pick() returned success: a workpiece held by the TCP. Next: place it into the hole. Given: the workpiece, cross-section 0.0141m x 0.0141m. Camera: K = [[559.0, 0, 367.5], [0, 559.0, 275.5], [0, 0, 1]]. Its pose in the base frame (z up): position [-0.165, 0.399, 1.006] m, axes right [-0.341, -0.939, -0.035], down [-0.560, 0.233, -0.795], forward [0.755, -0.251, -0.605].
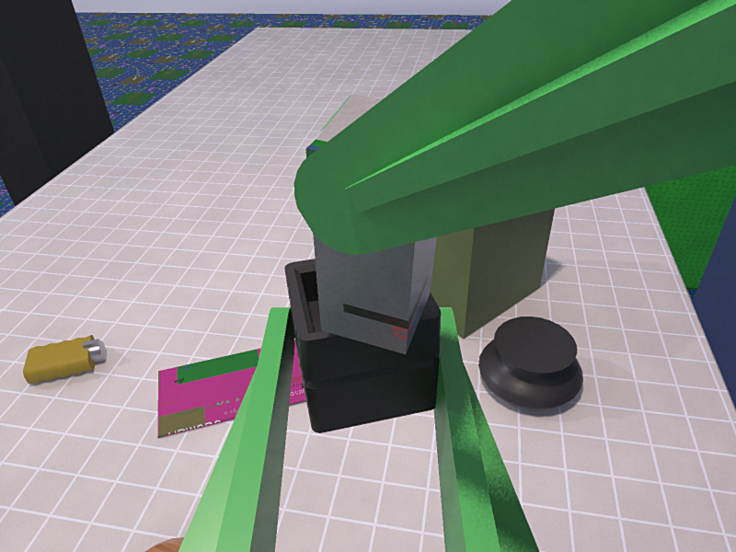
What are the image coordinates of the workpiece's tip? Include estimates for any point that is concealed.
(377, 314)

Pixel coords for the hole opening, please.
(357, 287)

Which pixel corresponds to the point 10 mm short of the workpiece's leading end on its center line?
(378, 270)

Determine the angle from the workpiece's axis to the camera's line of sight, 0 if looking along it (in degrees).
41.9 deg

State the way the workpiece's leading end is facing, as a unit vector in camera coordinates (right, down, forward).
[0.00, 0.72, 0.70]

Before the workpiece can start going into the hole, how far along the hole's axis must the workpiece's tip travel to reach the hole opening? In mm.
1.7 mm

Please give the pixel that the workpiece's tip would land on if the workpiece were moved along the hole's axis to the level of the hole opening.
(377, 322)

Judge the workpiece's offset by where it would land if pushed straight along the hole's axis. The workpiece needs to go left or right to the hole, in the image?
Left

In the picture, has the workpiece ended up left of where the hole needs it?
No

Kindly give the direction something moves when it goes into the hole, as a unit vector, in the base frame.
[-0.06, 0.01, -1.00]

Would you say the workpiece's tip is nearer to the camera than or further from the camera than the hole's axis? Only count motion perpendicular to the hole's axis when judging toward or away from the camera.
Nearer

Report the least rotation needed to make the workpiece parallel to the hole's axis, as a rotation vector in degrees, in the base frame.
[1, 11, 0]

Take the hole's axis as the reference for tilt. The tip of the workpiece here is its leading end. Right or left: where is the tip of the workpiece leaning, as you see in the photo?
left

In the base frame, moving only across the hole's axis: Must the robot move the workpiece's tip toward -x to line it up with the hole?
No

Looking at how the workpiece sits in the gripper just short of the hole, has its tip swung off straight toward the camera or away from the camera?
Its tip has swung 10.4° away from the camera.

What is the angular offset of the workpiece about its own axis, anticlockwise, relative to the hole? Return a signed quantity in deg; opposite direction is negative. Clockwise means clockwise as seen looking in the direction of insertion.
-33.1

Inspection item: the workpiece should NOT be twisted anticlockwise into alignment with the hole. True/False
False

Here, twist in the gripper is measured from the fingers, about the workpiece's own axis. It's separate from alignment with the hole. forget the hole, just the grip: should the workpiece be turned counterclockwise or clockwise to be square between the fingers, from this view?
clockwise

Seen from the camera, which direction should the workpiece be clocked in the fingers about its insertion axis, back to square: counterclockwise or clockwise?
clockwise

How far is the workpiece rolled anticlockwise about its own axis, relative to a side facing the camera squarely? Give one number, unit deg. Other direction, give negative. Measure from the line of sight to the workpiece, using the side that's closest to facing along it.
-18.3
